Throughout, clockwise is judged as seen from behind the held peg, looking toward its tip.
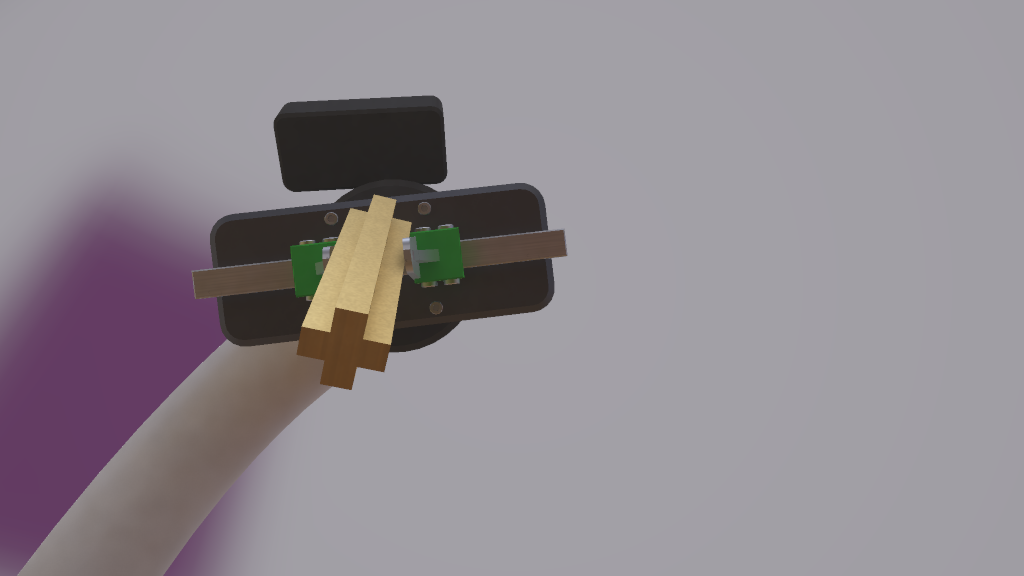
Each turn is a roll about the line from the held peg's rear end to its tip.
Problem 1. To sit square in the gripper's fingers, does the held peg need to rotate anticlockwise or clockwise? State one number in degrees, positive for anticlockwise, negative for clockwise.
-20

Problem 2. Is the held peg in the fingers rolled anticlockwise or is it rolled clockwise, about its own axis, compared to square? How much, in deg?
20° anticlockwise
